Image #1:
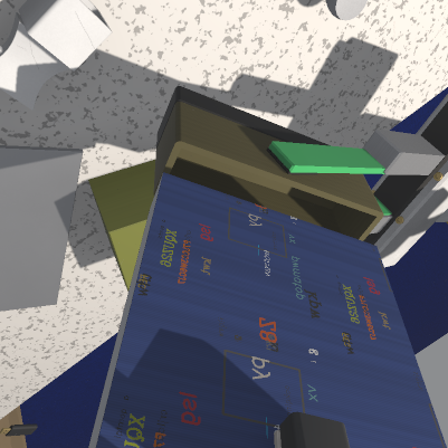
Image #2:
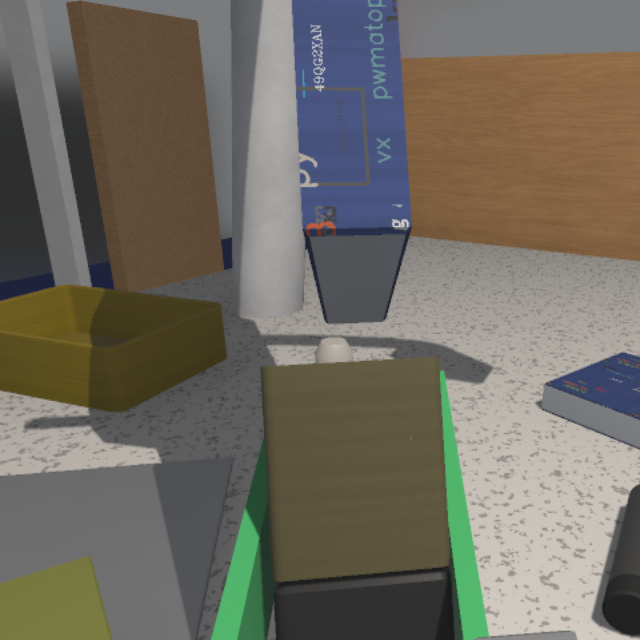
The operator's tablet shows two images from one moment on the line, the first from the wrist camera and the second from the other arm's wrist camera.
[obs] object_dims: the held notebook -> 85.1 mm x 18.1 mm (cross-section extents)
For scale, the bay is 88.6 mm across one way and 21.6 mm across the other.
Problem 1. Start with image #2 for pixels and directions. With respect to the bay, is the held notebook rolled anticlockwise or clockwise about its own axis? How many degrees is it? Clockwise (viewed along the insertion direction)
3° anticlockwise
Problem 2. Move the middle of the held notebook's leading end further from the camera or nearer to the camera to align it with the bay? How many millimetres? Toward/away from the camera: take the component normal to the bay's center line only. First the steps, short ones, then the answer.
Image #2: leading end at [356, 290], bay at [360, 361]
Image #1: leading end at [265, 227], bay at [274, 205]
Let g be the gap along the axis, d the offset away from image #2's camera, and s the offset to the right in image #2
s ≈ 0.1 mm
In image #2 it looks 16.4 mm out along the axis: 1.0 g = 16.4
In image #1 it looks -5.1 mm across the axis (right is positive): -0.79 d + 0.61 s = -5.1
Solving: g = 16.4 mm, d = 6.5 mm
So: 6.5 mm nearer
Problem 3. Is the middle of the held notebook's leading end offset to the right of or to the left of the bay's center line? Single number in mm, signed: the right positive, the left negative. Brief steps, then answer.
Leading end at [356, 290], bay at [360, 361]
Gap along the axis ≈ 16.4 mm
Pushed straight in, it lands at [360, 361]
Its miss has a component of 0.3 px to the right
Scale that way ≈ 4.46 px/mm
Offset = 0.3 / 4.46 = 0.1 mm
So: 0.1
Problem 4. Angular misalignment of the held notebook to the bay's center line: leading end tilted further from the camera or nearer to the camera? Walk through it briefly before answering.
Leading end at [356, 290]
50 mm back along its center line: [345, 85]
If it were straight, that would be at [344, 74]
The difference has a component of 10.4 px further from the camera
At about 1.86 px/mm, that's 10.4 / 1.86 = 5.6 mm
Its tail end leans asin(5.6 / 50) = 6° that way, so its leading end points nearer to the camera
So: Nearer
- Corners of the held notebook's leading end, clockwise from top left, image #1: [164, 173], [373, 245], [351, 273], [151, 208]
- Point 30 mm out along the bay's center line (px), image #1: [287, 256]
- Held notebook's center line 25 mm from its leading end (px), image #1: [268, 273]
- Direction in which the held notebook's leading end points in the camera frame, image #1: [0.01, -0.63, 0.78]
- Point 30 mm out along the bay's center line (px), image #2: [352, 226]
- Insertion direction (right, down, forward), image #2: [0.06, 1.00, 0.00]
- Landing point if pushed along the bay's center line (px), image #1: [259, 201]
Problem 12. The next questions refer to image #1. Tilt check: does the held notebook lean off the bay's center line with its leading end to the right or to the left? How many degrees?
5° right
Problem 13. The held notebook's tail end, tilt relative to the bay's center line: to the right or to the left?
Left
